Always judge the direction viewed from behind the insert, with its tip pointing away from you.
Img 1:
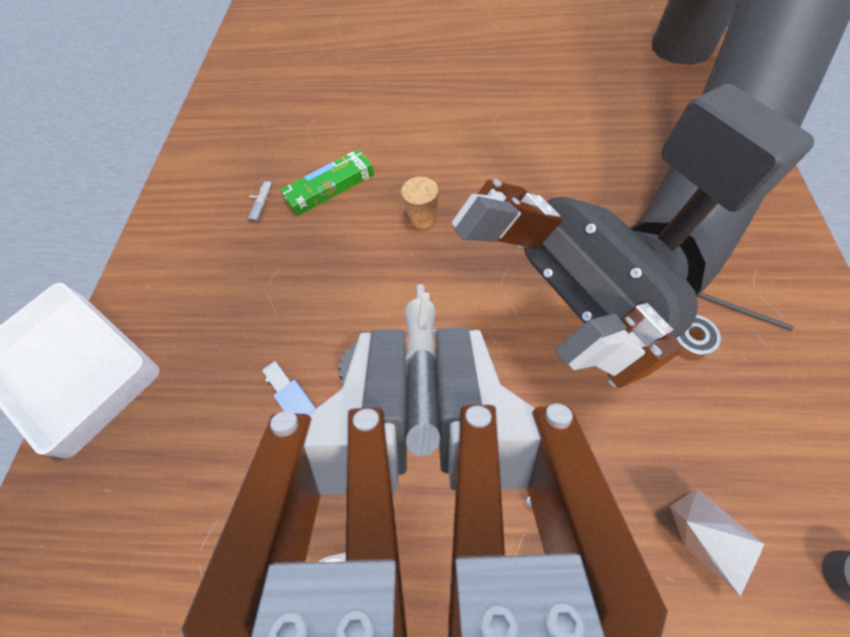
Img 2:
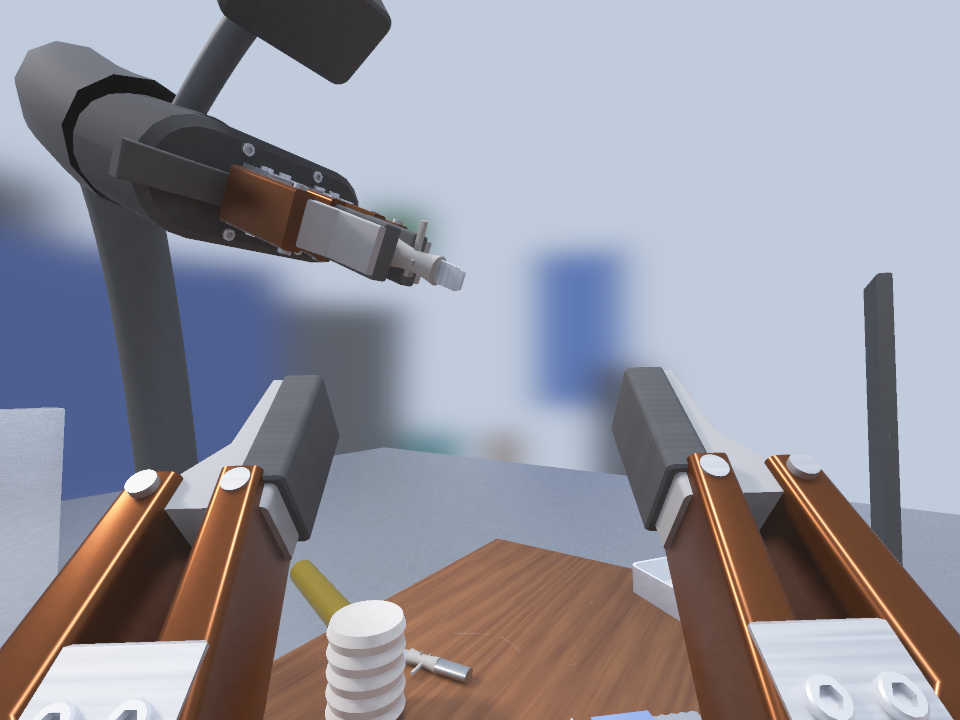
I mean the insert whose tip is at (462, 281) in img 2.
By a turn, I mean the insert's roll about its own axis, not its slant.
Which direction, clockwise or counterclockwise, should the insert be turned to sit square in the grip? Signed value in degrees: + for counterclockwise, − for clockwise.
+6
